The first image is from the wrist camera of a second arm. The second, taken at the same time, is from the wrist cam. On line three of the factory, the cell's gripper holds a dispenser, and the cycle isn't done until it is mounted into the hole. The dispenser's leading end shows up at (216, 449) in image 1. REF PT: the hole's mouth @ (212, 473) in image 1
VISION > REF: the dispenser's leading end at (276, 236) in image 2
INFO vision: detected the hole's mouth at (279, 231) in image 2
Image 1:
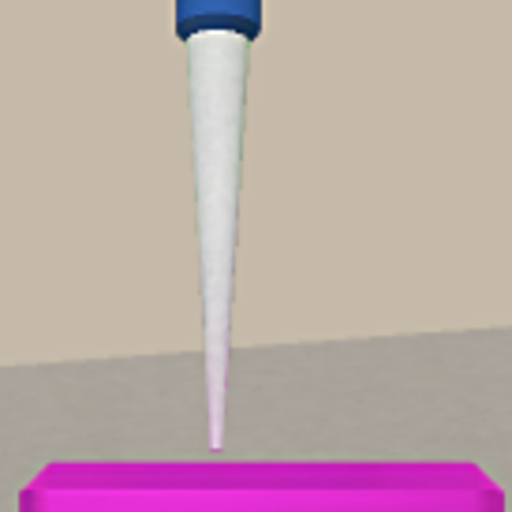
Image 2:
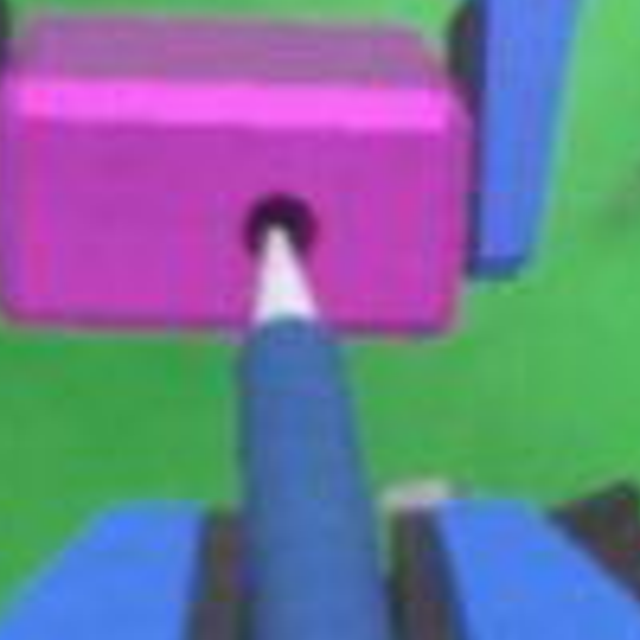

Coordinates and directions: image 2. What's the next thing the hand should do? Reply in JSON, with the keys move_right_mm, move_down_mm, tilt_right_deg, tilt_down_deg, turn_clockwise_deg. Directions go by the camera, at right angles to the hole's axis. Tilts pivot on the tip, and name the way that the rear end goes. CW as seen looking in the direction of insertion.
{"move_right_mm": 0.3, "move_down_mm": 0.1, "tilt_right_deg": 0, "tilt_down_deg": 0, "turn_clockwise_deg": 0}
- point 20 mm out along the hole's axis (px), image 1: (212, 229)
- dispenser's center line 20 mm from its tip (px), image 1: (217, 205)
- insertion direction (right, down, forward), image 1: [0.00, 1.00, 0.00]
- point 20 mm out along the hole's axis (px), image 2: (288, 300)
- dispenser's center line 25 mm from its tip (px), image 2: (285, 327)
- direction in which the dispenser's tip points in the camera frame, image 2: [-0.04, -0.33, 0.94]
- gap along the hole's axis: 2 mm
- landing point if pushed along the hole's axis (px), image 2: (275, 230)
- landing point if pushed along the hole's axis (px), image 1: (216, 473)
